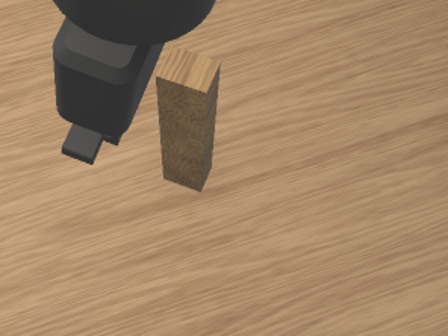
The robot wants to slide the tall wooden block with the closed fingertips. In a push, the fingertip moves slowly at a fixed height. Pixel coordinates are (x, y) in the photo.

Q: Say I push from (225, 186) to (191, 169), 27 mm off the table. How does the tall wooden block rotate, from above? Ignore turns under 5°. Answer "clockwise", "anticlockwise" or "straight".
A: clockwise
